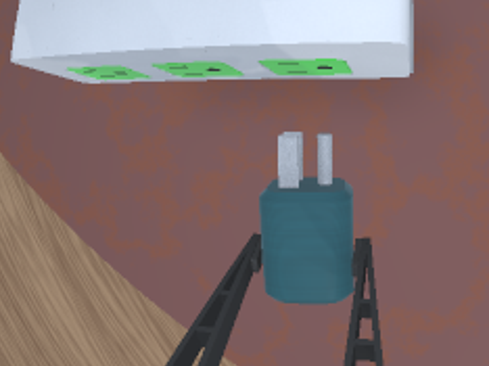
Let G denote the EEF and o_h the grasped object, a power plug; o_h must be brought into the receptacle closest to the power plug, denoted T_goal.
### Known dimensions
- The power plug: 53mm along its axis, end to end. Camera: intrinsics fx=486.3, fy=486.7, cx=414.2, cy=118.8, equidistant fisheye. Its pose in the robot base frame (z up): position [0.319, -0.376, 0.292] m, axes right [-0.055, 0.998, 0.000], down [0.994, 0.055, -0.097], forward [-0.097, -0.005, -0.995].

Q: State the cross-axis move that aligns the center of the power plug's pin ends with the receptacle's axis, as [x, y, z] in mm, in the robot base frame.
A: [0.1, -1.8, -6.4]
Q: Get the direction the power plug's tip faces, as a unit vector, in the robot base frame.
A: [-0.99, -0.05, 0.16]
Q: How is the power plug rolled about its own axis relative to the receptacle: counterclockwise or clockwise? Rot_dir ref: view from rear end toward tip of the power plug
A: clockwise
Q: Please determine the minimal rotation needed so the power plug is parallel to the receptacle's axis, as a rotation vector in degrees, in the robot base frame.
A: [0, -9, 0]
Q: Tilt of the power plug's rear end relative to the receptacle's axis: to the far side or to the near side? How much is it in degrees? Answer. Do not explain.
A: 9° to the far side
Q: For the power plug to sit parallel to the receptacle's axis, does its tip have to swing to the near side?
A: no
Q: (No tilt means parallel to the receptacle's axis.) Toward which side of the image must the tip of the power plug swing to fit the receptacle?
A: Right
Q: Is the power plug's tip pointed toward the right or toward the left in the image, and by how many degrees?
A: Toward the left, 2°
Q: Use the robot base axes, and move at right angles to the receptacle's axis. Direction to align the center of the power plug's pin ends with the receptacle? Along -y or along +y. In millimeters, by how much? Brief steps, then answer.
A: Move right ≈ -0.3 mm, along [-0.05, 0.97, -0.22]
Move to the far side ≈ 6.6 mm, along [0.01, -0.22, -0.97]
y: -0.3 × 0.97 + 6.6 × -0.22 = -1.7 mm
So: 1.7 mm -y
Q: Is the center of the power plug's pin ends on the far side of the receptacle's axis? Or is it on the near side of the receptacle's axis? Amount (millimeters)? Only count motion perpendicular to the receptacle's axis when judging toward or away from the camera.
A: Unclear from this view: probably between 15.0 mm to the near side and 0.0 mm. I'd look again from closer, or from another side.
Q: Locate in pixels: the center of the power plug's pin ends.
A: [306, 133]
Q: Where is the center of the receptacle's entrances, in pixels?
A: [307, 67]
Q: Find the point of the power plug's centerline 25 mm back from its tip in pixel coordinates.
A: [307, 209]
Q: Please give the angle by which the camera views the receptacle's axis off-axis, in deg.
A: 79
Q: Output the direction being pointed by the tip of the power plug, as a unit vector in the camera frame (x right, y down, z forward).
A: [0.01, -1.00, -0.06]
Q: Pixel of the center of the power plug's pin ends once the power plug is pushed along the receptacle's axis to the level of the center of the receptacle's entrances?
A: [308, 63]
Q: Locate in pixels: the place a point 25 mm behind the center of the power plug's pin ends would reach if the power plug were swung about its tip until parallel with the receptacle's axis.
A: [305, 211]
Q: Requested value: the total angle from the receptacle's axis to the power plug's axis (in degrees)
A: 9
